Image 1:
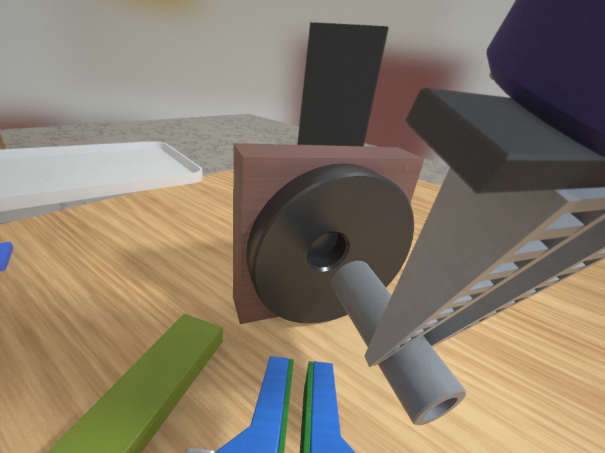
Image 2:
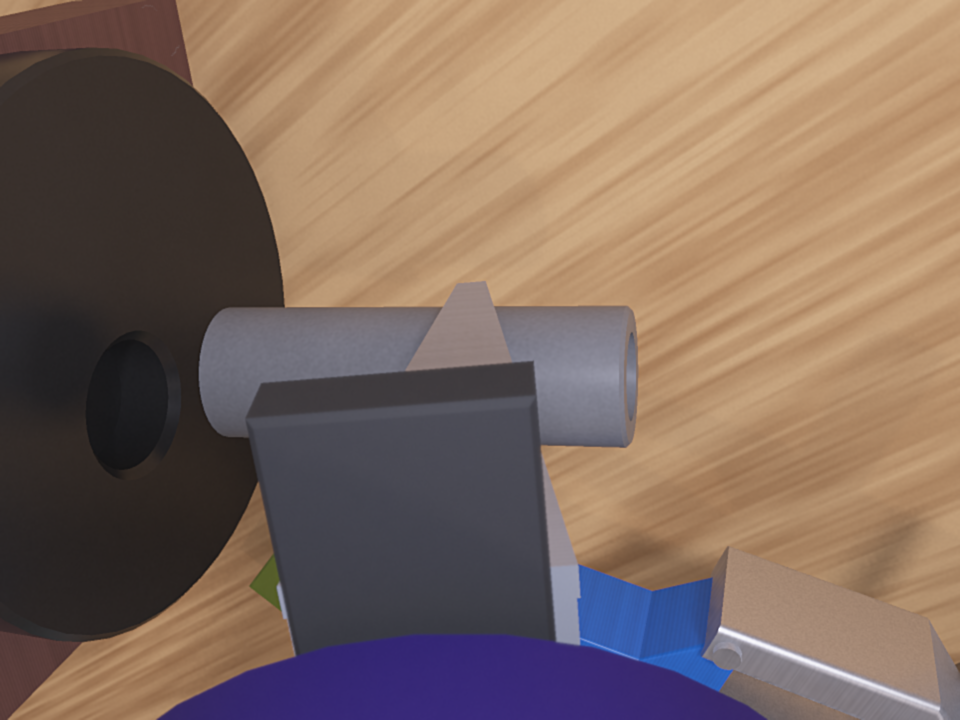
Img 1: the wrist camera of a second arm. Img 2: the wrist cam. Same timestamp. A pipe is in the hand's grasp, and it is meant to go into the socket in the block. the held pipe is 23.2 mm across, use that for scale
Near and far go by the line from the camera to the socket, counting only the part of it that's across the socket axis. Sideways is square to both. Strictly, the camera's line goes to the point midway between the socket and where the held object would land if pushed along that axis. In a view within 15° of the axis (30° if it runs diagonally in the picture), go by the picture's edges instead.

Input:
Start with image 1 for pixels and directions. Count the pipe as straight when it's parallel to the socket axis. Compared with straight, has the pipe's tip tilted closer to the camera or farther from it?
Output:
Closer to the camera.
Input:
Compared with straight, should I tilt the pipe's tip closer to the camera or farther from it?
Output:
Farther from the camera.
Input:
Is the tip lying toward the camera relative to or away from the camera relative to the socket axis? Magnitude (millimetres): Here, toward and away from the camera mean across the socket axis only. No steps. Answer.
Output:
Away, 7 mm
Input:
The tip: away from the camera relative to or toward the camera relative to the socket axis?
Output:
Away
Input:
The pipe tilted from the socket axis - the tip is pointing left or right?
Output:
Right
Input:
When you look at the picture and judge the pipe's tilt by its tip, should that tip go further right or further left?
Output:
The tip should go further left.
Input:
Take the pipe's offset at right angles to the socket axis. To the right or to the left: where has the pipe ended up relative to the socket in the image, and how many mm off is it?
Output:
To the right, 1 mm
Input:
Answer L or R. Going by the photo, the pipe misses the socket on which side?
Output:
R
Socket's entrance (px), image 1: (328, 252)
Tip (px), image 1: (350, 277)
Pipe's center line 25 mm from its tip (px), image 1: (374, 312)
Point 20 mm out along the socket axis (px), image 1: (344, 272)
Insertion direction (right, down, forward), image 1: [-0.36, -0.49, 0.79]
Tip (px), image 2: (231, 372)
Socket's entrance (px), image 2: (136, 405)
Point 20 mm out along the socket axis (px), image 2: (231, 412)
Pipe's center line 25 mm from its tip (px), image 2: (362, 373)
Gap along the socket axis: 18 mm
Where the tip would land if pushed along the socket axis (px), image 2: (146, 366)
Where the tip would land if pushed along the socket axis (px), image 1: (335, 258)
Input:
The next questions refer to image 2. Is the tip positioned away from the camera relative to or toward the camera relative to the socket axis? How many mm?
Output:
Away, 2 mm
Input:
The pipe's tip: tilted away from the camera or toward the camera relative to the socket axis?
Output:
Toward
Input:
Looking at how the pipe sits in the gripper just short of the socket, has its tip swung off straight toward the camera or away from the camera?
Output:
Its tip has swung 4.7° toward the camera.
